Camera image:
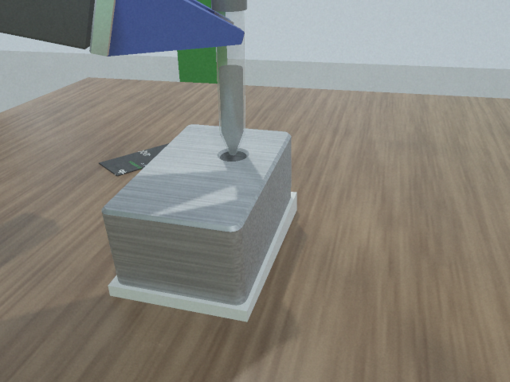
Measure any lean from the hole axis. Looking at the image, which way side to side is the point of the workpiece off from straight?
Left
